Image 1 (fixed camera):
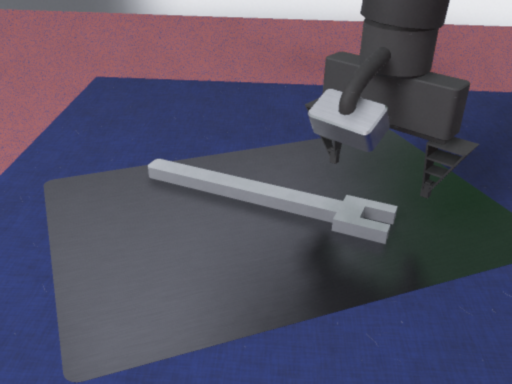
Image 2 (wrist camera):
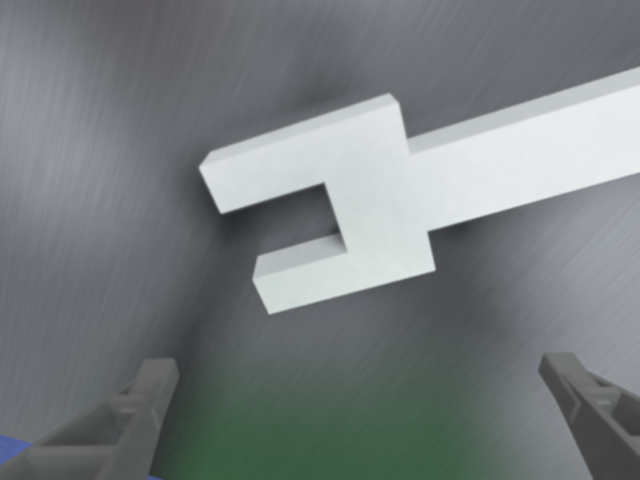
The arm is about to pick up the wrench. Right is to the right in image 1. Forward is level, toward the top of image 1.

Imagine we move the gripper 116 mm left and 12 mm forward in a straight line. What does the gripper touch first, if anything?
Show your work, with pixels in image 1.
Path of the gripper's tip: (377, 178) to (260, 170)
Height above the table: 36 mm to 36 mm
Nothing is in the way.
Answer: Nothing
